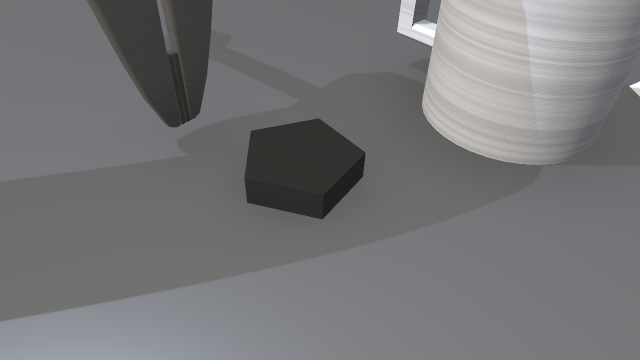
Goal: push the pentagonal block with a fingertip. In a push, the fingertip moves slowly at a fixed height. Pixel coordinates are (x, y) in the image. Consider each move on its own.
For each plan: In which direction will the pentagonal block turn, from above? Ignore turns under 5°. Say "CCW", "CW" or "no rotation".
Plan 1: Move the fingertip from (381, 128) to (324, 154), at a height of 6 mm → no rotation
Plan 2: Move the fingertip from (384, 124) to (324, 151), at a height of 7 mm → no rotation
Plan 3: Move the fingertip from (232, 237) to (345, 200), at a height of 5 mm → CCW
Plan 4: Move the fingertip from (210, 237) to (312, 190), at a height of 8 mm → CCW
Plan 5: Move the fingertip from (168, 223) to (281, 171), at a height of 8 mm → no rotation
